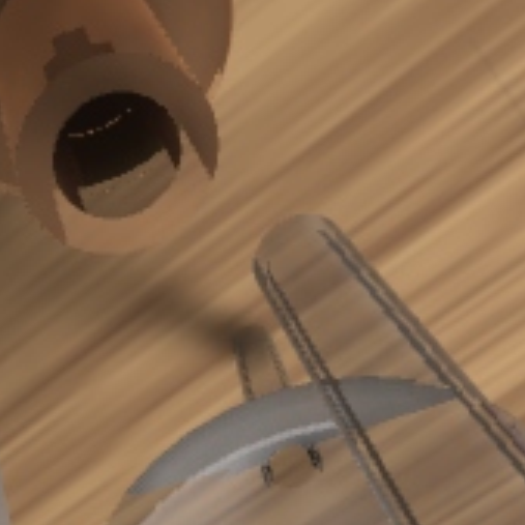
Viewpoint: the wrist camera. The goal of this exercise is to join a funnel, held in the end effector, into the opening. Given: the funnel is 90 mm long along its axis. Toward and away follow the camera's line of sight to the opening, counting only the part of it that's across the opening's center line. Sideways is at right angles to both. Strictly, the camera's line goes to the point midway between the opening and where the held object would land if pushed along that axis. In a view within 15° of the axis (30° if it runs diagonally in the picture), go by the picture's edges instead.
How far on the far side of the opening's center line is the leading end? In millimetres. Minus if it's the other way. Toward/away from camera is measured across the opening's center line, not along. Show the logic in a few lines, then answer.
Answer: Leading end at (300, 259), opening at (116, 156)
Gap along the axis ≈ 10.9 mm
Pushed straight in, it lands at (267, 207)
Its miss has a component of 120.6 px away from the camera
Scale that way ≈ 12.49 px/mm
Offset = 120.6 / 12.49 = 9.7 mm
=> 9.7

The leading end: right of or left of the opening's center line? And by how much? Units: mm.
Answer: 7.9 mm right

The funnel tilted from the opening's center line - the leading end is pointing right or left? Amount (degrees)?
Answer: 1° left

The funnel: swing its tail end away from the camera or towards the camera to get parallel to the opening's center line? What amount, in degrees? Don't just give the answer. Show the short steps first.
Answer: Leading end at (300, 259)
30 mm back along its center line: (444, 465)
If it were straight, that would be at (425, 457)
The difference has a component of 15.6 px away from the camera
At about 15.34 px/mm, that's 15.6 / 15.34 = 1.0 mm
Its tail end leans asin(1.0 / 30) = 2° that way, so its leading end points towards the camera
=> 2° towards
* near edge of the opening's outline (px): (86, 101)
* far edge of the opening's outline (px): (146, 209)
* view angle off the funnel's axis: 27°
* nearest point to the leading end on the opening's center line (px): (137, 204)
